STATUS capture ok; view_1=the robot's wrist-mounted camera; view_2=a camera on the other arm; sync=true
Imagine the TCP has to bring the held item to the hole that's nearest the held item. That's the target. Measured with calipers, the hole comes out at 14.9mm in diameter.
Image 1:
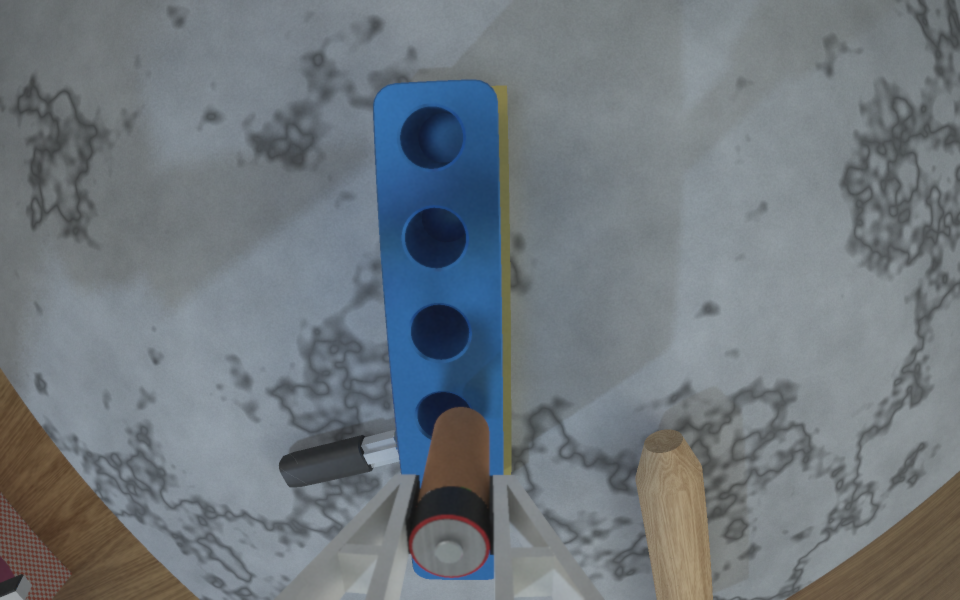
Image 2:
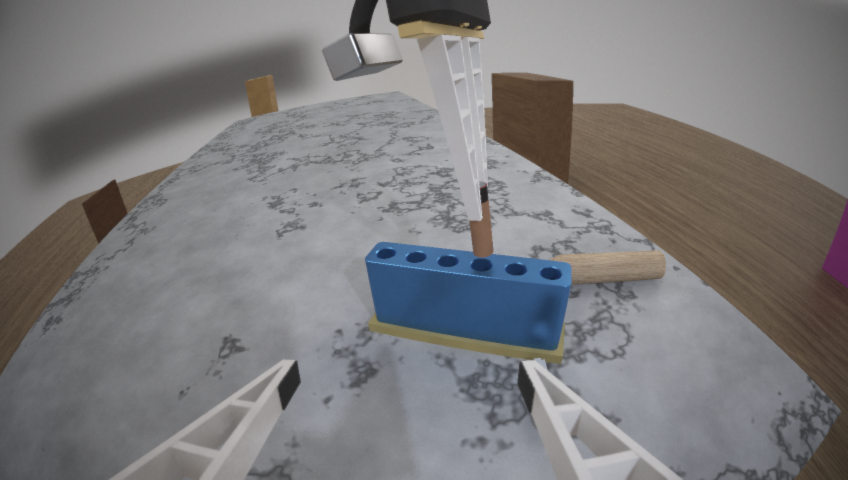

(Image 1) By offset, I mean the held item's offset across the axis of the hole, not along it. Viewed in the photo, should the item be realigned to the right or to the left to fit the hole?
Left

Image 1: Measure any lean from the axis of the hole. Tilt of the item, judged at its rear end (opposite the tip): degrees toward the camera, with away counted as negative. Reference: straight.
6°

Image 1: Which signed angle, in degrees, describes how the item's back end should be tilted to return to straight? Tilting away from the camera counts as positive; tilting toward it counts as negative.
+6°

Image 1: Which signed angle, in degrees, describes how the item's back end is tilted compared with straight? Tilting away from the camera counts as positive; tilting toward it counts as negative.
-6°
